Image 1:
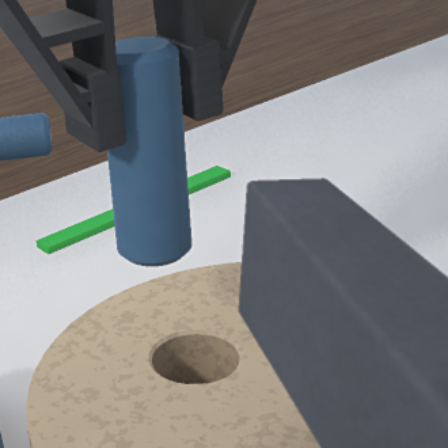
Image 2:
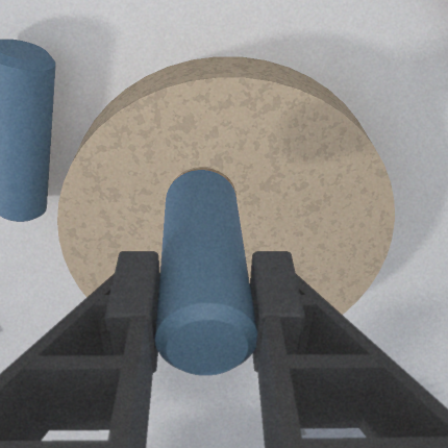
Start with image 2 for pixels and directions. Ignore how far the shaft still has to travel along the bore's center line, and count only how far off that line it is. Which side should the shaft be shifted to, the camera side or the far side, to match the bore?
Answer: The far side, 14 mm.
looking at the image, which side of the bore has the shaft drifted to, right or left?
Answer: left
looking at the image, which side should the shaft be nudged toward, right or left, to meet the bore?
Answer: right
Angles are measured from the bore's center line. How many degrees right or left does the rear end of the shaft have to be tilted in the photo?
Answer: 2° left.
